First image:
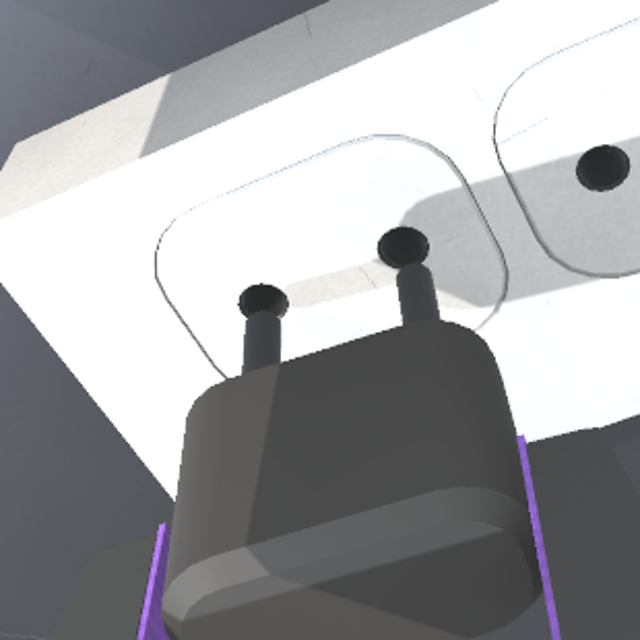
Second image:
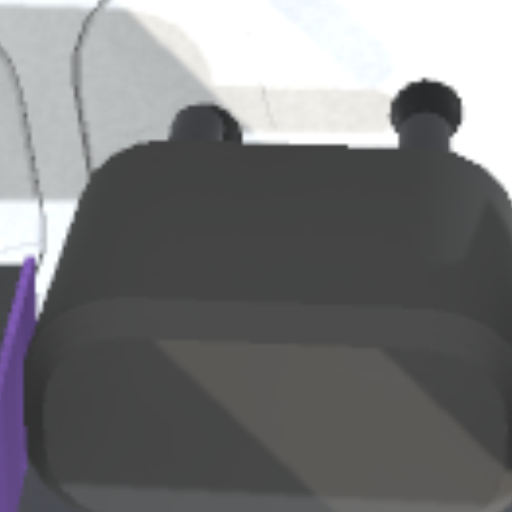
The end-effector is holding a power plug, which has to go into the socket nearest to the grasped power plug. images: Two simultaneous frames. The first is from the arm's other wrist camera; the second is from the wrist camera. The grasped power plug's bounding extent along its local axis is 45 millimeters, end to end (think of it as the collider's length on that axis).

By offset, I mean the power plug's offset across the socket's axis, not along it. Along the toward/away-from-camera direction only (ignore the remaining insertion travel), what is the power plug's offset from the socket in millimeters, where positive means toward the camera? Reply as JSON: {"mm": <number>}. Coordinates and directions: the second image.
{"mm": 1.2}
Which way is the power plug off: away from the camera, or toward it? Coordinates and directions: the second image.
toward
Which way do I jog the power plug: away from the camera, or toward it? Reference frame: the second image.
away
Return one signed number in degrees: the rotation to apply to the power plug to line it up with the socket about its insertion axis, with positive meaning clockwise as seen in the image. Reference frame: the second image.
-7.3
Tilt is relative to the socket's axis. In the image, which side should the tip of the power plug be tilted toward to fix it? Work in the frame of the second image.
Left
